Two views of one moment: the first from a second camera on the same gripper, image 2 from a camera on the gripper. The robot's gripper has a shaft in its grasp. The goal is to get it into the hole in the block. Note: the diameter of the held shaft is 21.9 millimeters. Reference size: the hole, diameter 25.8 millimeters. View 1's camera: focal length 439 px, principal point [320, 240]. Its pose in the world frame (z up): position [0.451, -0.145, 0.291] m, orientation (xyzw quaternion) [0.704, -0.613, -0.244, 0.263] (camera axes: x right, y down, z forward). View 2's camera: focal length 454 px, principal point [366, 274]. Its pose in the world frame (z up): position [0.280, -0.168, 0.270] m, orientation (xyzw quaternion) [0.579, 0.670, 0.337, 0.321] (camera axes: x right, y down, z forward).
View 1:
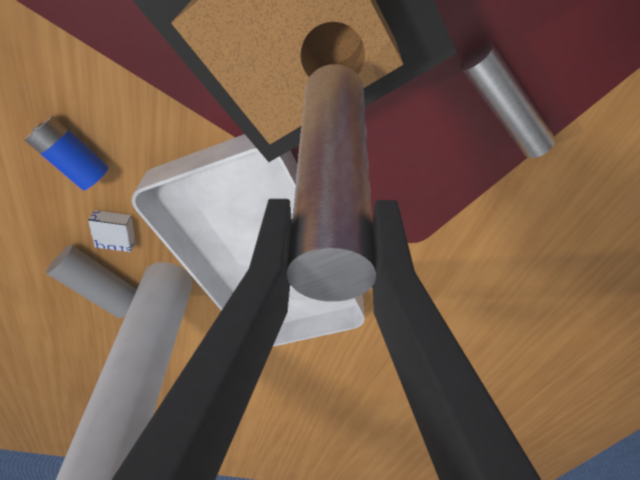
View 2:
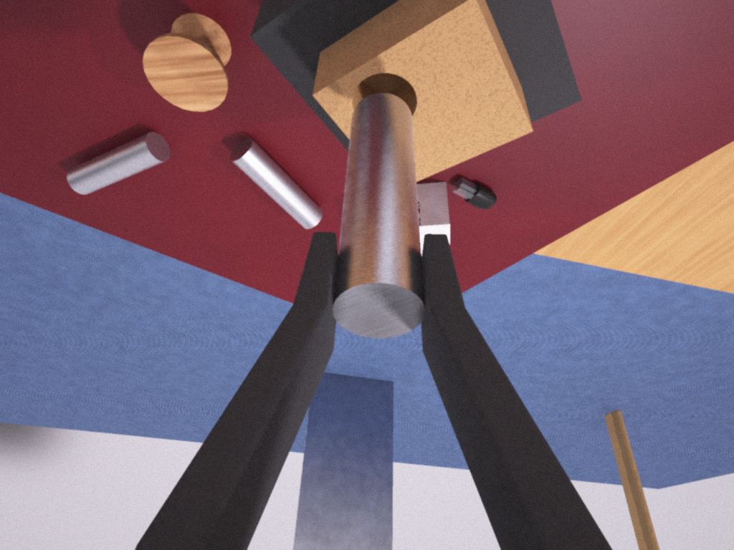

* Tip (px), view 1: [334, 92]
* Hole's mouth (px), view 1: [332, 56]
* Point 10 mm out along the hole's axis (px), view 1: [332, 65]
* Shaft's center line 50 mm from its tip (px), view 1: [332, 180]
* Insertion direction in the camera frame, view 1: [0.02, -0.67, 0.74]
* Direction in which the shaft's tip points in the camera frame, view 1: [0.03, -0.75, 0.66]
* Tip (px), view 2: [381, 121]
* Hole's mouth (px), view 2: [384, 103]
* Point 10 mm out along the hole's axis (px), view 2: [384, 118]
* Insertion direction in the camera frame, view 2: [0.04, -0.82, 0.57]
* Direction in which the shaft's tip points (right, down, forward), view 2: [0.03, -0.75, 0.66]
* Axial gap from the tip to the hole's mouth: 20.1 mm
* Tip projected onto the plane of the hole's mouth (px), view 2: [383, 89]
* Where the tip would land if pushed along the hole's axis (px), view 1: [334, 71]
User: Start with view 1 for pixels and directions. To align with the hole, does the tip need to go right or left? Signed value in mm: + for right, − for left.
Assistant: -0.6
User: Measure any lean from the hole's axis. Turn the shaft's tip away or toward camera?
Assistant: away
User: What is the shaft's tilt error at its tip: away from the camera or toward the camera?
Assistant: The tip is off by 7° toward the camera.
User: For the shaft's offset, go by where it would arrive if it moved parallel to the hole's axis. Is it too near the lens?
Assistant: No
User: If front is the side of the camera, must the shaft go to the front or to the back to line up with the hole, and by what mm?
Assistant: To the front, 6.2 mm.
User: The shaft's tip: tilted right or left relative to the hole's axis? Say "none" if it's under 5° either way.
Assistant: none
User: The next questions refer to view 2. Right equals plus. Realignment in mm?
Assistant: 0.8 mm
